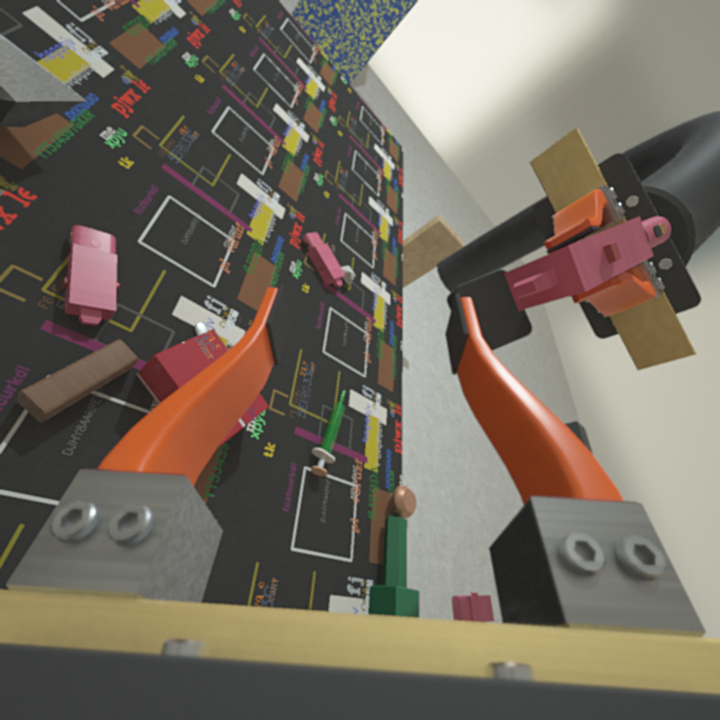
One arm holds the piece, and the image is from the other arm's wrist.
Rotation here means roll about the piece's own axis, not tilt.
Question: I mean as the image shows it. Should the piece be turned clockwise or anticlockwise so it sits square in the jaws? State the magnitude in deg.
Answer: 7 degrees anticlockwise
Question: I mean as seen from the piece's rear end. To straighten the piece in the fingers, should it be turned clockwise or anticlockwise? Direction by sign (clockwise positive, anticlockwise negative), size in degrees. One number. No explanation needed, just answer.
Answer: 7
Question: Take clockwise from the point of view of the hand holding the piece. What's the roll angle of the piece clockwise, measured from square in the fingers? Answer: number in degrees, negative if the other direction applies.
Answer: -7
